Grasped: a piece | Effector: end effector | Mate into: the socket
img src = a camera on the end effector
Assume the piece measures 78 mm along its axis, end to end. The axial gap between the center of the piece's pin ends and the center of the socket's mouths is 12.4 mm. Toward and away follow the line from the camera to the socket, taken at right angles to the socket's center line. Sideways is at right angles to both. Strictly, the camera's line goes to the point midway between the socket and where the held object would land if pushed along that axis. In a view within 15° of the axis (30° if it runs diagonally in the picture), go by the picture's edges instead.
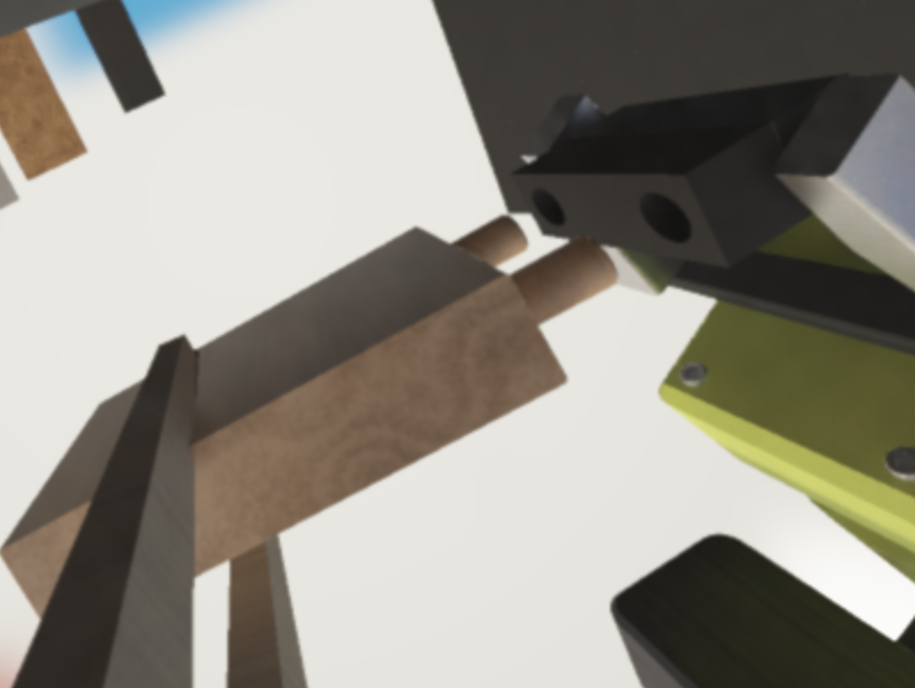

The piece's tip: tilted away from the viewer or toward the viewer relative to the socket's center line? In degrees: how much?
9° toward
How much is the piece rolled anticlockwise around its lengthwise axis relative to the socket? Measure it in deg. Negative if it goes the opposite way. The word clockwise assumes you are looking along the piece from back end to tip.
3
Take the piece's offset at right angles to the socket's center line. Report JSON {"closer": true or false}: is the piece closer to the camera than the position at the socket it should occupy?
{"closer": true}
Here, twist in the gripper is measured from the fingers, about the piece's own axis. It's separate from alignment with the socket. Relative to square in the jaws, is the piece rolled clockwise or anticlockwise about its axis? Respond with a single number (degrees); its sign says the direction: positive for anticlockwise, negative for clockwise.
17
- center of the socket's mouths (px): (598, 211)
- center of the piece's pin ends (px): (553, 242)
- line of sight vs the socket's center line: 61°
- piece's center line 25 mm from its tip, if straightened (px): (402, 334)
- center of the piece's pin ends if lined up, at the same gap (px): (531, 252)
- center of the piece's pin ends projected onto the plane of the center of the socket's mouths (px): (625, 198)
